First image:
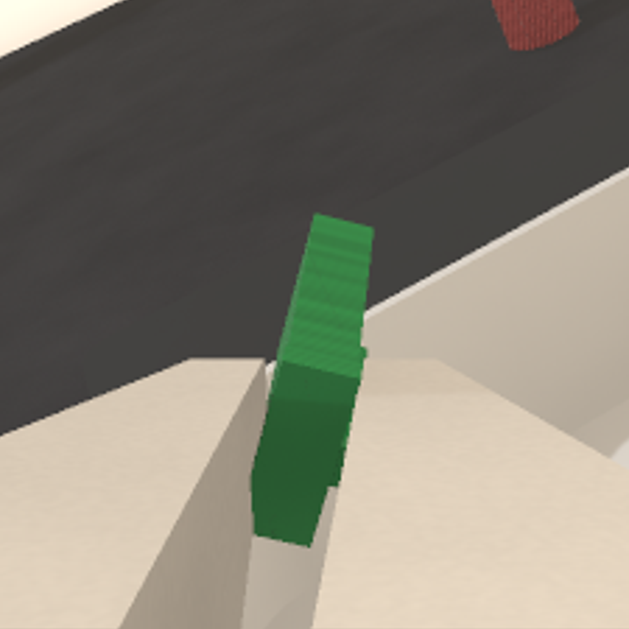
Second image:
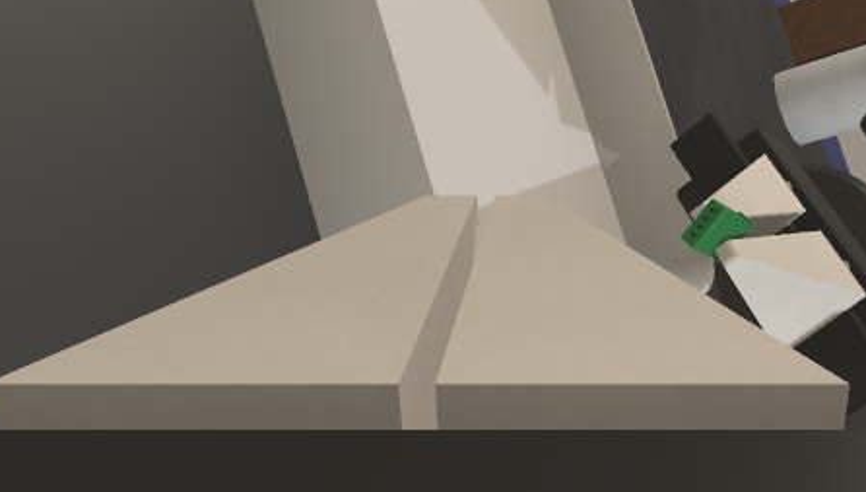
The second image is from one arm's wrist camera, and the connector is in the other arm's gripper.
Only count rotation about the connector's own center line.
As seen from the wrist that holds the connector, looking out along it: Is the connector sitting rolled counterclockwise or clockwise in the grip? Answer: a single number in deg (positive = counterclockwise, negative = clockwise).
-15
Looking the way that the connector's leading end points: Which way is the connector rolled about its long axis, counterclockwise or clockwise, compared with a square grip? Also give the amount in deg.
clockwise, 15°
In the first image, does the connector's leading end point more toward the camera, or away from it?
away
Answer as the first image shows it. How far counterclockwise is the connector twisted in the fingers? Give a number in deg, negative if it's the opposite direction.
-15
